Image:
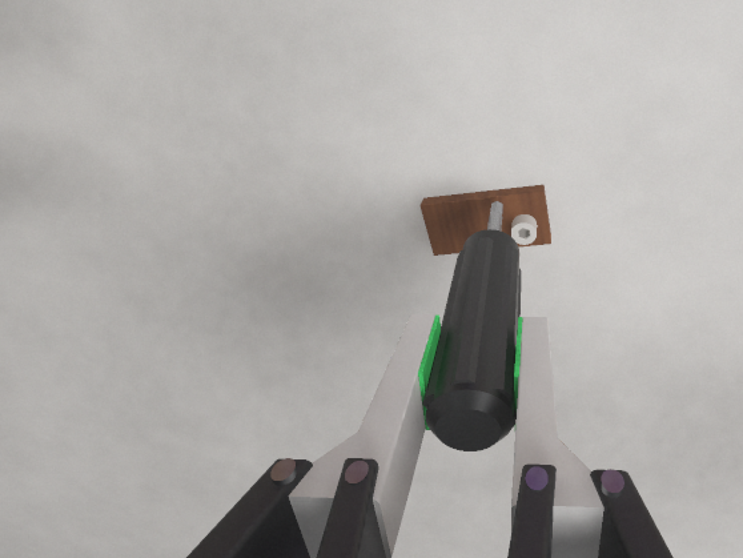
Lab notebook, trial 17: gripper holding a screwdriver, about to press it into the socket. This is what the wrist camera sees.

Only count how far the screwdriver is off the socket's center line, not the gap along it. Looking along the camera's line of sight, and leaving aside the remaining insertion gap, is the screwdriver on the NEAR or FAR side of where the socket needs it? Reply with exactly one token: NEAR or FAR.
NEAR
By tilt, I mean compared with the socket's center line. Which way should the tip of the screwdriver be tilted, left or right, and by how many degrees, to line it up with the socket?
Right, 2 degrees
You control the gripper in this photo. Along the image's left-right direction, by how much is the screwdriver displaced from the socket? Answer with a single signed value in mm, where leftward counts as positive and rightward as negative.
+14.3 mm
